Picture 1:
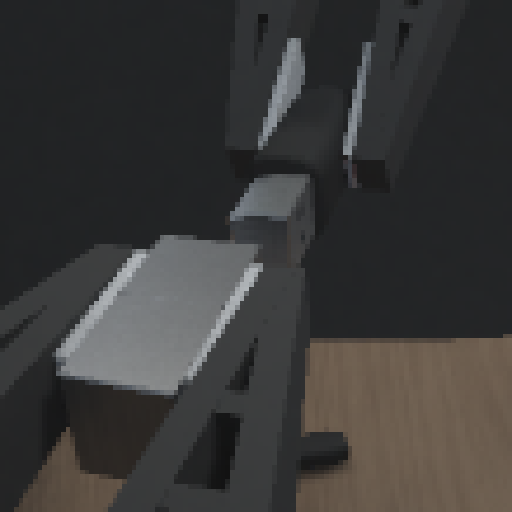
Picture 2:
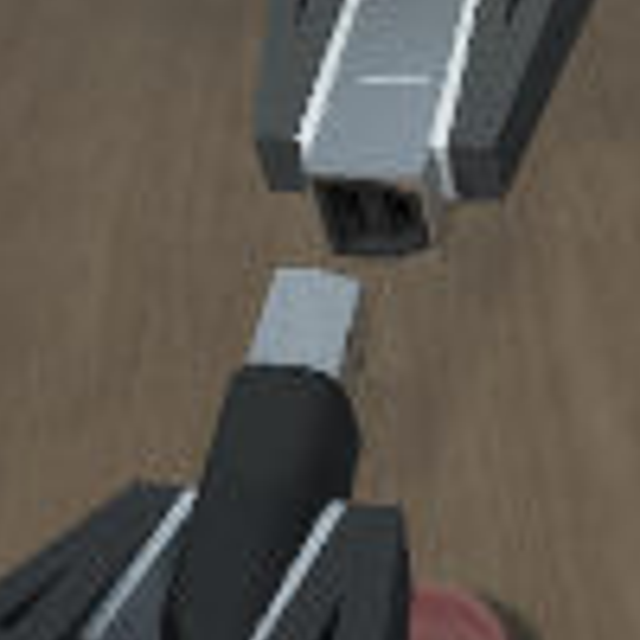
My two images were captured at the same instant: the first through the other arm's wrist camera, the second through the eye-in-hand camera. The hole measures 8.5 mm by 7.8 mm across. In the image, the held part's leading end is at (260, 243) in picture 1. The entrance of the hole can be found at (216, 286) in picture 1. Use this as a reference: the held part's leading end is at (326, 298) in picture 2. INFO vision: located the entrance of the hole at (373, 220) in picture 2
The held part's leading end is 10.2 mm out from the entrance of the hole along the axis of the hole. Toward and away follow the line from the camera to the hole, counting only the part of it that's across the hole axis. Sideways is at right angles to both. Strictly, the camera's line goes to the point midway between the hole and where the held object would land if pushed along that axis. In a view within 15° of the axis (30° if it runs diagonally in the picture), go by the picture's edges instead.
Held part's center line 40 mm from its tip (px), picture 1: (332, 118)
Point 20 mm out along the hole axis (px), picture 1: (264, 209)
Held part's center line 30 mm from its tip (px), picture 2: (251, 588)
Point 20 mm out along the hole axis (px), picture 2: (330, 391)
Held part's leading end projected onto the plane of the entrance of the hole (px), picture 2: (349, 215)
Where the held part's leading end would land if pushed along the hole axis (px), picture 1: (235, 285)

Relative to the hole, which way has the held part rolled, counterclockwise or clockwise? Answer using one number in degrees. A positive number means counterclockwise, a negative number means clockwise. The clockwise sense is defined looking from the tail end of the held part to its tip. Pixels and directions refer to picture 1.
0

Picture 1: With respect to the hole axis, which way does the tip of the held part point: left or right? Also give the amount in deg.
0°

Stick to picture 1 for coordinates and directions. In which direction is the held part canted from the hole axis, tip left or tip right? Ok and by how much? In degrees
0°
